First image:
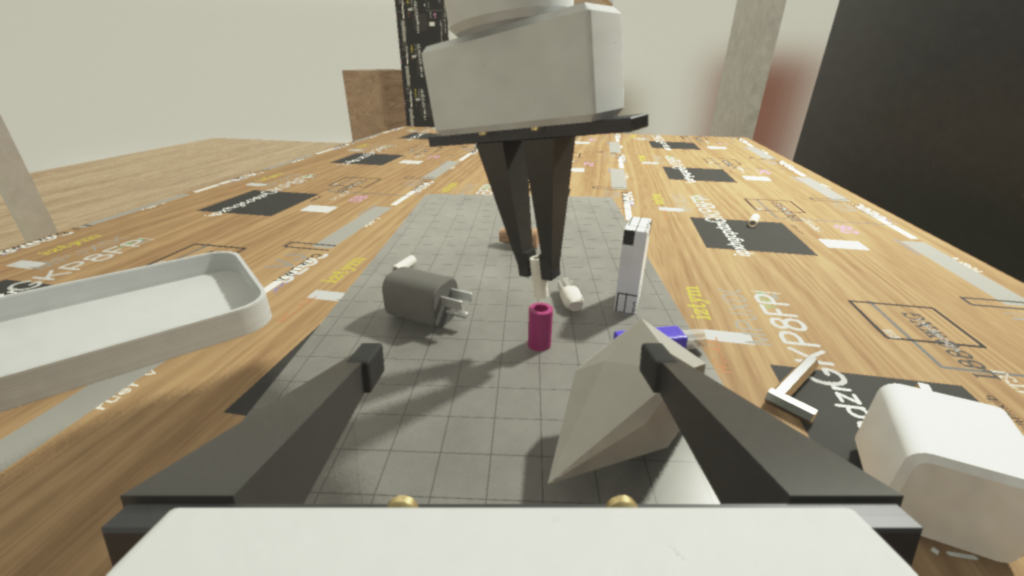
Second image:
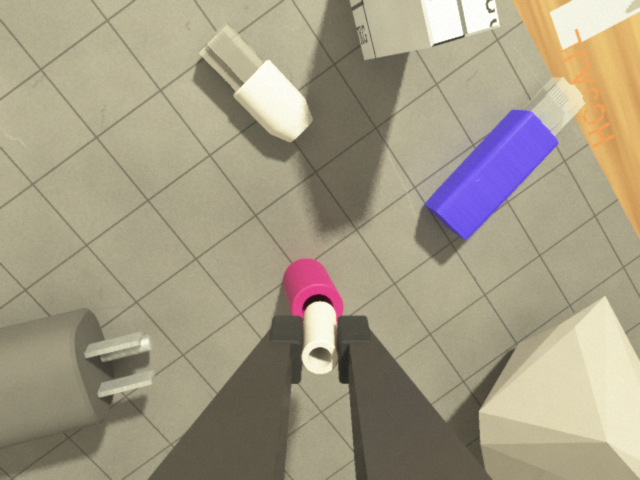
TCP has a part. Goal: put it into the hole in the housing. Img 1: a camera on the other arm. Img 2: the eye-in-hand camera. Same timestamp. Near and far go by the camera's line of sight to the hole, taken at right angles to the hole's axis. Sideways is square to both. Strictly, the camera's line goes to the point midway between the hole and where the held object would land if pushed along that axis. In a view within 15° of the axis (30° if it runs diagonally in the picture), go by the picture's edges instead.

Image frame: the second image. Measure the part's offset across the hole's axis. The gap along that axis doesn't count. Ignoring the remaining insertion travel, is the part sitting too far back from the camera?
No.
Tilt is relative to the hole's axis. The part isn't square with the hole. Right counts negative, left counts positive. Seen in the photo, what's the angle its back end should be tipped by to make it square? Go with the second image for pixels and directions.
-9°
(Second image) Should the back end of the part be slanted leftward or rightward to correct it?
It should be slanted rightward.
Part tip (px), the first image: (541, 295)
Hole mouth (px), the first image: (540, 308)
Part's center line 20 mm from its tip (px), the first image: (537, 265)
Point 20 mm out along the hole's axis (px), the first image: (542, 279)
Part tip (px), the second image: (320, 316)
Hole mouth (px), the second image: (317, 309)
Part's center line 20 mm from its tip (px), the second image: (320, 348)
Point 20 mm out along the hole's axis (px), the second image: (329, 336)
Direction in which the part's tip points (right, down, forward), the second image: [0.00, -0.27, 0.96]
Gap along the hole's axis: 8.0 mm
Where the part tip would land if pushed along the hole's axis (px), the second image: (315, 306)
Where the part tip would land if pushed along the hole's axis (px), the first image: (540, 307)
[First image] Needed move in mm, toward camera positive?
1.1 mm
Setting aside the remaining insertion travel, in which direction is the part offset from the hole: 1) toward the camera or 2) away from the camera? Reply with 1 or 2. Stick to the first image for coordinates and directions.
2
